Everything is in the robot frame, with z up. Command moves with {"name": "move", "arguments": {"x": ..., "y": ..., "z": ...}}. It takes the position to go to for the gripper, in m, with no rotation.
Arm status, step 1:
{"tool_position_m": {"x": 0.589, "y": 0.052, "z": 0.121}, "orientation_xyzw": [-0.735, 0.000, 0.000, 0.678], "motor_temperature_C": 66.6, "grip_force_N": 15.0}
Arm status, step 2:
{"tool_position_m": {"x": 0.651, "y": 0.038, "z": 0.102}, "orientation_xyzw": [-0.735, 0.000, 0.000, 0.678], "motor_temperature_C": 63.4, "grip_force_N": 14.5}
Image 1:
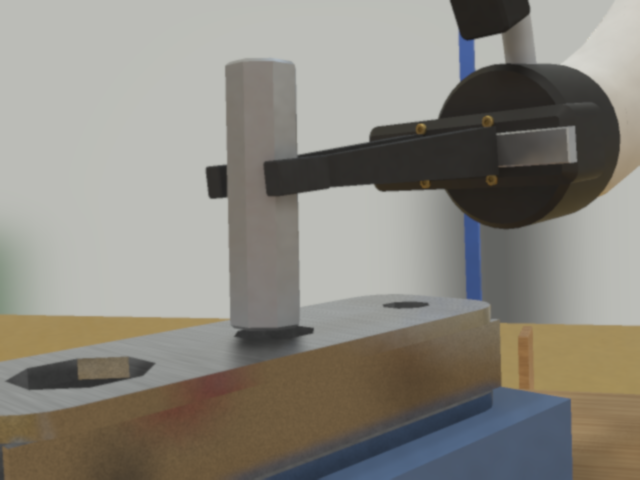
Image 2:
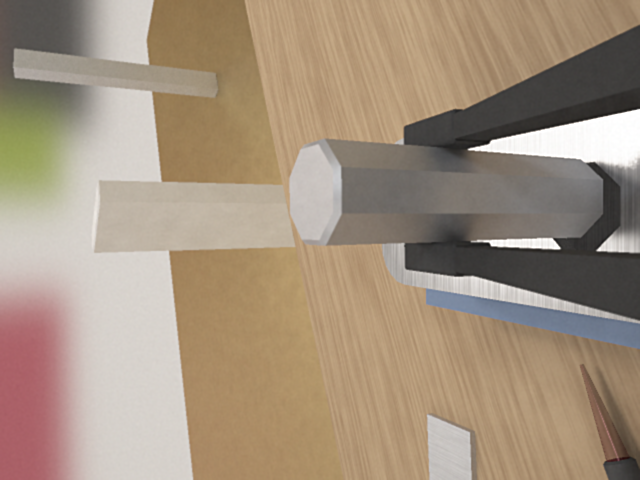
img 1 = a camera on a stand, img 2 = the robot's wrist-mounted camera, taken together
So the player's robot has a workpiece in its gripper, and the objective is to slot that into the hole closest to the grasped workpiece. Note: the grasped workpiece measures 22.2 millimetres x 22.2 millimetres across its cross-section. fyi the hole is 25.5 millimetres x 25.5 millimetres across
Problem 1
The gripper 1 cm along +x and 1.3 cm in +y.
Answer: {"name": "move", "arguments": {"x": 0.661, "y": 0.051, "z": 0.102}}
